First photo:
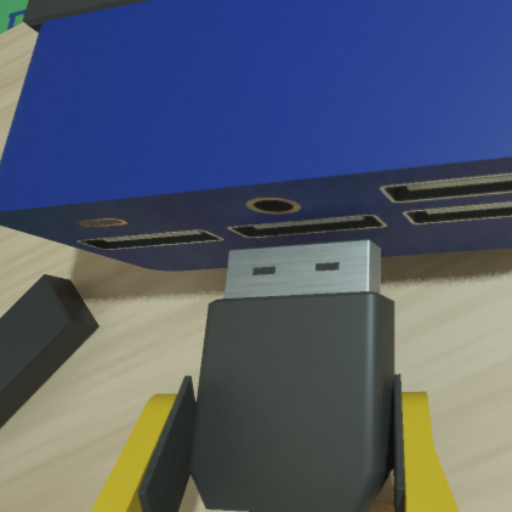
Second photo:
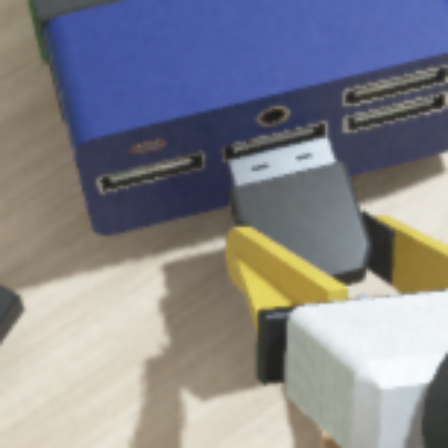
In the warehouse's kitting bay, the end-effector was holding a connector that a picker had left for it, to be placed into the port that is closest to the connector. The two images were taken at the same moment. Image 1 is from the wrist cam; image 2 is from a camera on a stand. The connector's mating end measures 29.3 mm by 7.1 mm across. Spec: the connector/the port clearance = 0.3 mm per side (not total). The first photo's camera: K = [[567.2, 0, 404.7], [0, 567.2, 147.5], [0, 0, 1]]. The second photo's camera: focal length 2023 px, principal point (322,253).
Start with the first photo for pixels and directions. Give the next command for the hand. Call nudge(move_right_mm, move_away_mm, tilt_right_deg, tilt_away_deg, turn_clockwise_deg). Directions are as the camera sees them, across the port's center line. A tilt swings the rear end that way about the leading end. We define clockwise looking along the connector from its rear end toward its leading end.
nudge(0.1, 0.2, 0, 0, 0)
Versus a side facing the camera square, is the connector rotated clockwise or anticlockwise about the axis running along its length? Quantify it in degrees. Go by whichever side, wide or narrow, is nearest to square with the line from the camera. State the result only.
25° anticlockwise
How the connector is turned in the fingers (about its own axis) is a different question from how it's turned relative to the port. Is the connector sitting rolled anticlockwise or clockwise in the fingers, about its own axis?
Anticlockwise
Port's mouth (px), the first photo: (306,226)
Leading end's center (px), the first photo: (304,248)
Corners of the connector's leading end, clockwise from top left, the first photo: (228,249), (370,239), (381,247), (246,257)
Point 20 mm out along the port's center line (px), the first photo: (300,331)
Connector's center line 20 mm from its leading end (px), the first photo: (297,357)
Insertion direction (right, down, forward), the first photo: [-0.01, -0.92, 0.40]
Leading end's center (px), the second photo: (278,154)
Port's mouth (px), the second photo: (274,142)
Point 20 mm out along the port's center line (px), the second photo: (292,200)
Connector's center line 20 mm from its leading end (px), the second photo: (296,214)
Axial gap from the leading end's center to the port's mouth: 4.5 mm
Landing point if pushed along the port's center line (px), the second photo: (274,142)
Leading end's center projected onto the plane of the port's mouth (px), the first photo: (306,226)
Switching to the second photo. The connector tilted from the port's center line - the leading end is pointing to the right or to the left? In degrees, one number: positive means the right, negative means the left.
0
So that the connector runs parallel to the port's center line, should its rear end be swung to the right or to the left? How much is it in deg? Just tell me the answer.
0°
